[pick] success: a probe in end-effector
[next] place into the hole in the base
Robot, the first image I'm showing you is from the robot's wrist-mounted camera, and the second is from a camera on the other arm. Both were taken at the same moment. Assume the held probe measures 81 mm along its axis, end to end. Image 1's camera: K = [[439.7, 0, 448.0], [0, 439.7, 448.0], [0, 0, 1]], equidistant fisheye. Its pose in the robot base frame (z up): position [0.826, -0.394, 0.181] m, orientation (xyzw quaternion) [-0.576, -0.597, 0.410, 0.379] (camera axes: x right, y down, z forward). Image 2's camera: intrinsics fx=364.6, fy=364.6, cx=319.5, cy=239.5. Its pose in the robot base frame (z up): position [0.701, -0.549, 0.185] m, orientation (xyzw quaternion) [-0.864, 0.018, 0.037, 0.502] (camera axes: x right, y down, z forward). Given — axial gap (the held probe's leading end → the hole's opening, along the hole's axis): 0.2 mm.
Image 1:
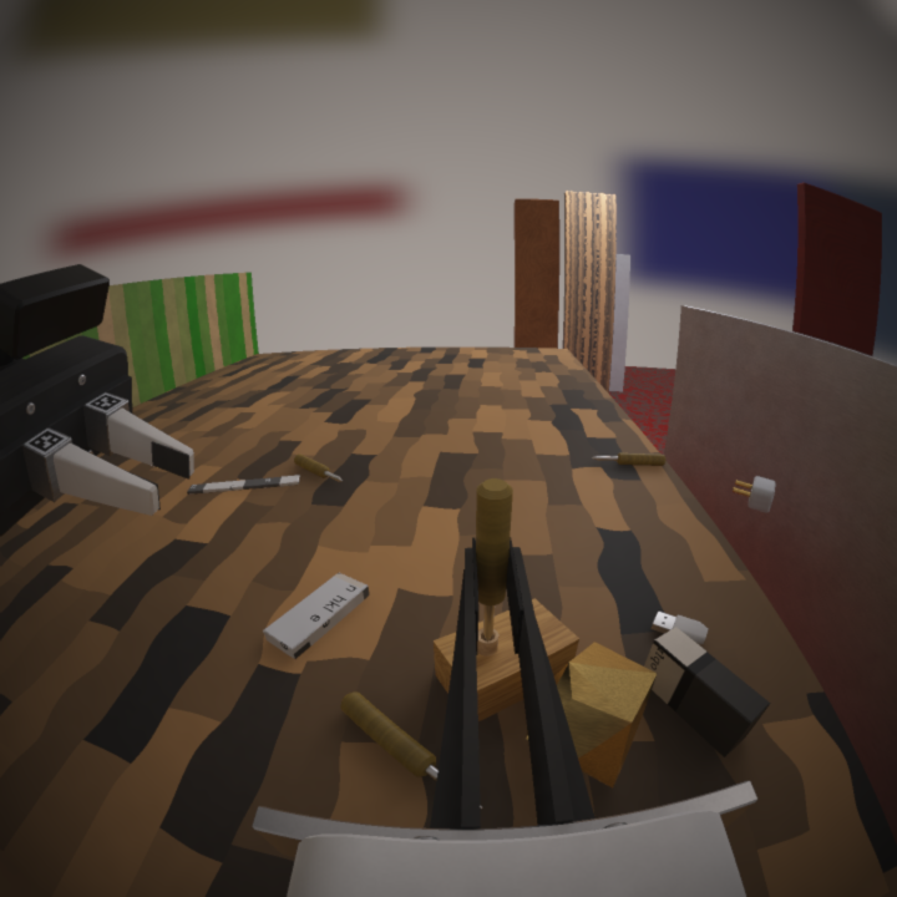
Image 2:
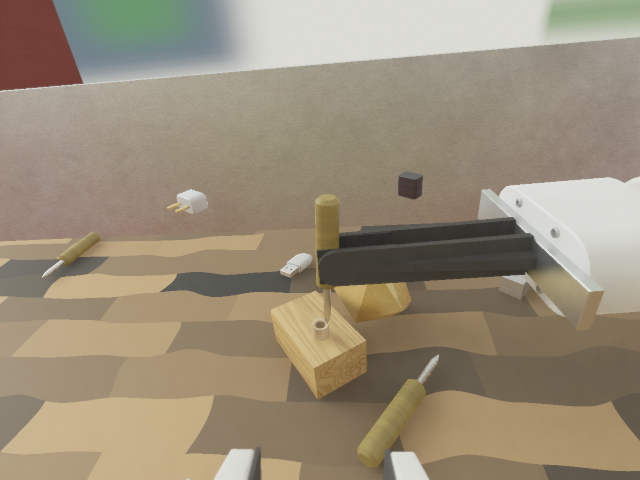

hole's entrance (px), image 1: (487, 635)
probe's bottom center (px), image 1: (487, 641)
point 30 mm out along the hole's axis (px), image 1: (489, 584)
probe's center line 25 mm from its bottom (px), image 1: (489, 603)
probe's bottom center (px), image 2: (327, 323)
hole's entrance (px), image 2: (320, 324)
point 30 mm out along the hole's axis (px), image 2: (315, 283)
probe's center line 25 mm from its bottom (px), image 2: (327, 289)
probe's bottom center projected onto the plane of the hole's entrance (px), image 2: (327, 323)
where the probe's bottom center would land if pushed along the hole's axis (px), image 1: (487, 641)
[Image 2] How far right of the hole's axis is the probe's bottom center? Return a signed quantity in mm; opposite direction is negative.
4
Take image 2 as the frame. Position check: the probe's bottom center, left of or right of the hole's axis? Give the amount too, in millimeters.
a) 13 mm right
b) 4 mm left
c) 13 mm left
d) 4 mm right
d
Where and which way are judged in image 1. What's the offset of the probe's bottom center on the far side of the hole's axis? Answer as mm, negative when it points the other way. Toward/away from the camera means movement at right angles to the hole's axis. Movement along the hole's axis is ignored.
-4
